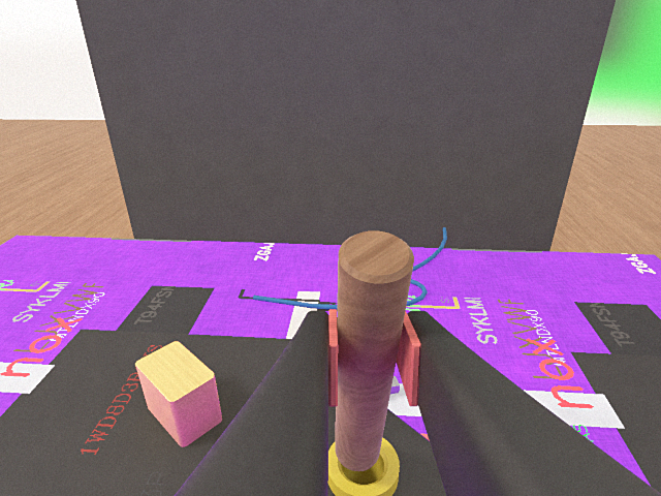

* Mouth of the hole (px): (362,461)
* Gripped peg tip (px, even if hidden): (357,449)
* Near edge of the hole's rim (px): (362,482)
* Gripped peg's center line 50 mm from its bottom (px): (364,378)
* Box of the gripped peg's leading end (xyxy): [338, 430, 376, 469]
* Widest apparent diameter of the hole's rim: 44 px
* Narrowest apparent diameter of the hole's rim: 39 px
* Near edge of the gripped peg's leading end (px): (356,469)
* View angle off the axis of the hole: 36 degrees
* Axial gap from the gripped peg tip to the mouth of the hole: 10 mm
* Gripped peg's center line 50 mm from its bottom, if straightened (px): (360,347)
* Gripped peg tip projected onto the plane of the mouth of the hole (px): (356,466)
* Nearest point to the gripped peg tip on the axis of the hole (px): (363,444)
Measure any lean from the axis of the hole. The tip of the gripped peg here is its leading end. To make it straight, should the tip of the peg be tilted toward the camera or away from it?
The tip should be tilted 14° toward the camera.
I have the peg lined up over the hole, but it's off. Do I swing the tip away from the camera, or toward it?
Toward the camera.
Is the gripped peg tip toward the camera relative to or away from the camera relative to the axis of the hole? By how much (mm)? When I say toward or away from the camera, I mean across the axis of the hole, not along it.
Toward, 2 mm
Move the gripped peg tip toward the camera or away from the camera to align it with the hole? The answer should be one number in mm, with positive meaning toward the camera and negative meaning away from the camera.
-2
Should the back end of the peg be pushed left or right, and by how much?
Left, 2°
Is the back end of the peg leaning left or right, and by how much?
Right, 2°
